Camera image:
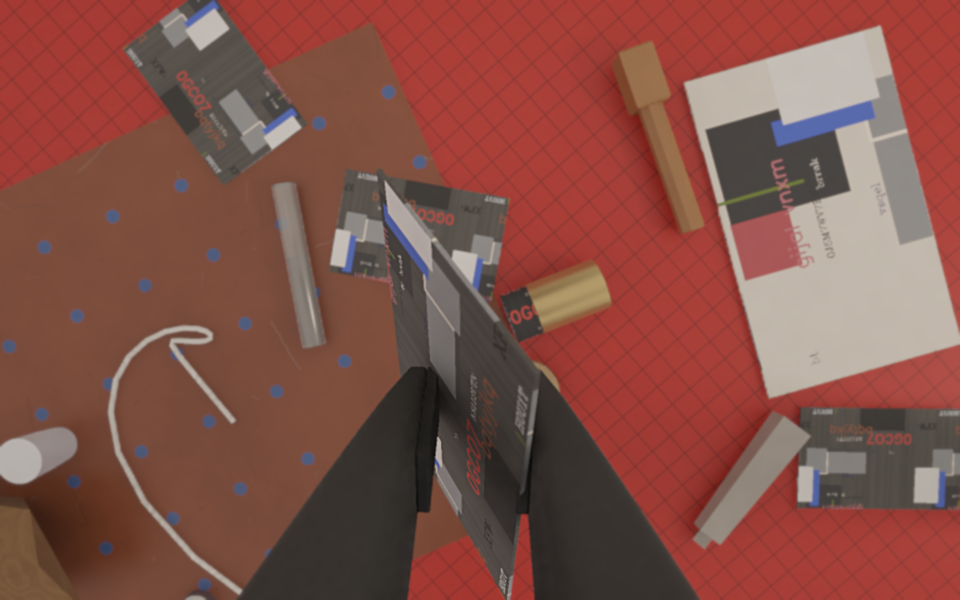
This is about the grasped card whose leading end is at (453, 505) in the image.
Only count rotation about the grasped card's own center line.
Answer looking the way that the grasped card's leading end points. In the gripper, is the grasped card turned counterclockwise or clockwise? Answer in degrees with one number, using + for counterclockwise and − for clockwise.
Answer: 30
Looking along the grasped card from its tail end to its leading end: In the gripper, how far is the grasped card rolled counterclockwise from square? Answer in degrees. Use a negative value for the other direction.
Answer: 30
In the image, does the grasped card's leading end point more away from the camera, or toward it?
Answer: Away
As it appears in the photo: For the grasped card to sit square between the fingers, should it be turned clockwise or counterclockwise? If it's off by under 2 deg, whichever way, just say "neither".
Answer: Clockwise
